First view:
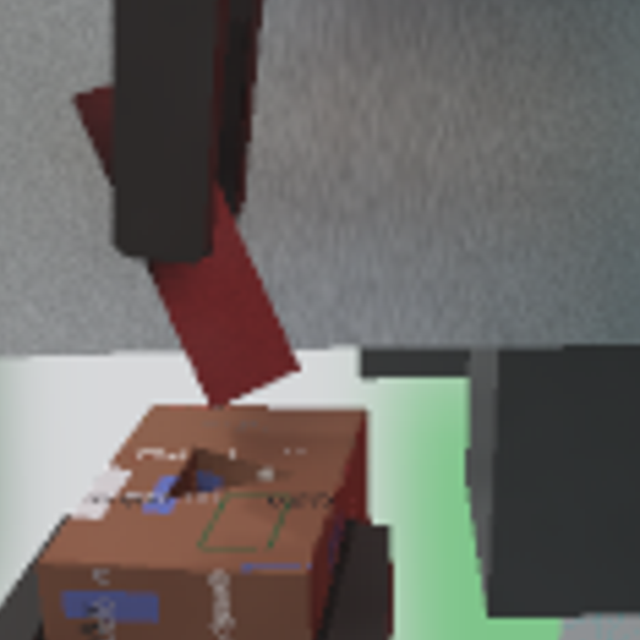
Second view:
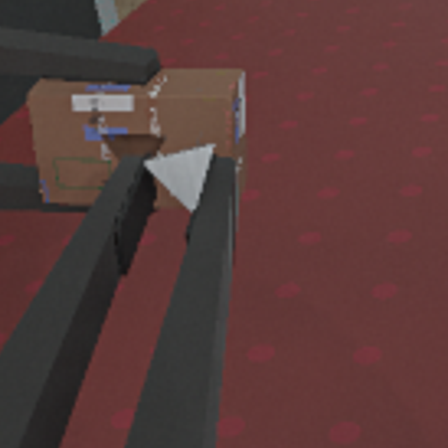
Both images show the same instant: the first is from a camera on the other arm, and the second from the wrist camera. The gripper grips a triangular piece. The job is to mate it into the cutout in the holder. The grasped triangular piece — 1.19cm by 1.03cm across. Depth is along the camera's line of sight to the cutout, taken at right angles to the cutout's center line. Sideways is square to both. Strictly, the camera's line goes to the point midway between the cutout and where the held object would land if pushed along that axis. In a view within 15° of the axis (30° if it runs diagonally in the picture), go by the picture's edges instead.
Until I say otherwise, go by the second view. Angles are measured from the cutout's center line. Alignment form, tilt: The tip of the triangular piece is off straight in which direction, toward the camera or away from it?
The tip is off straight by 29° away from the camera.
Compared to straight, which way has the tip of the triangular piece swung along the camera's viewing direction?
Away from the camera
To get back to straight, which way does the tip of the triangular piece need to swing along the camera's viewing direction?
Toward the camera
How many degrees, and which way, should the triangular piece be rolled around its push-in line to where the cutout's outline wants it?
12° clockwise.
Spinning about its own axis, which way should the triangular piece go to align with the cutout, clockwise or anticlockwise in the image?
It should go clockwise.
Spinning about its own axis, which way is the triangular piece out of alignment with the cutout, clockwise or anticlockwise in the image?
It's out anticlockwise.
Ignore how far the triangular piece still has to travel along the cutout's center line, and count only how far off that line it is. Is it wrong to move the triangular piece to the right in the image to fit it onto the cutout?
Yes
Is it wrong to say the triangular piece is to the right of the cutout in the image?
No
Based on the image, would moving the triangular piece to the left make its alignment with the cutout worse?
No
